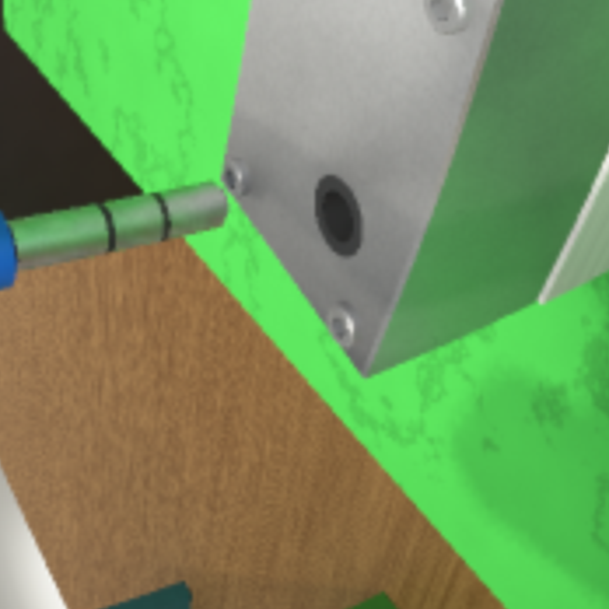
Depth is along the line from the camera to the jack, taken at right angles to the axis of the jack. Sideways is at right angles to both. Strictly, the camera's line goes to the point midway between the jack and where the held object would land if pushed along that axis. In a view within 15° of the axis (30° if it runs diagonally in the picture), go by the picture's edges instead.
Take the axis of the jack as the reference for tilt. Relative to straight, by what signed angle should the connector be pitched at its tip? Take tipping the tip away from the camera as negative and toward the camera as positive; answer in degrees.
+3°
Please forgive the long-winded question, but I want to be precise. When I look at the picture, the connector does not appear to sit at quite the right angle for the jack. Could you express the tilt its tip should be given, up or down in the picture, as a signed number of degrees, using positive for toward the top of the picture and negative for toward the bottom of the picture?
+2°
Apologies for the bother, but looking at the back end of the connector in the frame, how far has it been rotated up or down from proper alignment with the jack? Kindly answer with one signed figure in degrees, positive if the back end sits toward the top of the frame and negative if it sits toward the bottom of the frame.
+2°
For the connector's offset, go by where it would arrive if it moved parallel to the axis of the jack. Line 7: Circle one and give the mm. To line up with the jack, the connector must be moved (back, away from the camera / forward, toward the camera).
Forward, toward the camera, 13.1 mm
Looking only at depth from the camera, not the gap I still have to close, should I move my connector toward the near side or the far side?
Toward the near side.
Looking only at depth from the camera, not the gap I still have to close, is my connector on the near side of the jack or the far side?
It's on the far side.
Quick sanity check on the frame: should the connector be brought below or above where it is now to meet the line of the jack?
Below
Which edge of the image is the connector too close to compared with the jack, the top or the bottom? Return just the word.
top
